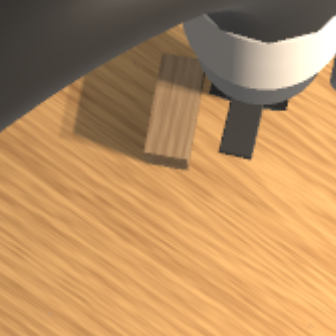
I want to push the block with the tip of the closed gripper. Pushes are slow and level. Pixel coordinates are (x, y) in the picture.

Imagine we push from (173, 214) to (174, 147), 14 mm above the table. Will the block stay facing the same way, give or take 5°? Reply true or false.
true

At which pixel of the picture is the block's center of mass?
(175, 112)

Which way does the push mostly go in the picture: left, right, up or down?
up
